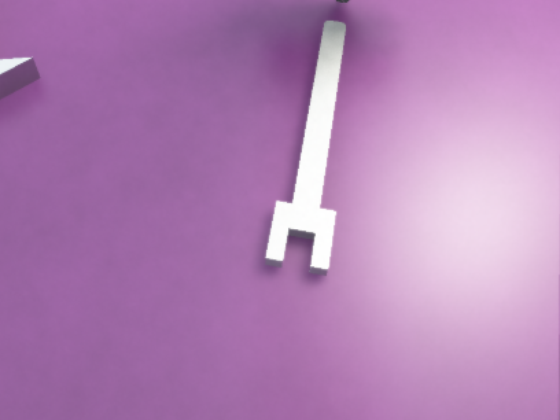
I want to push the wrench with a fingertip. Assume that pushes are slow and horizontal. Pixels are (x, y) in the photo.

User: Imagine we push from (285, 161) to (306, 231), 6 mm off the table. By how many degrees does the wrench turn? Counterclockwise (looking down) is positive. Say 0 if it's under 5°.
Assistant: 9
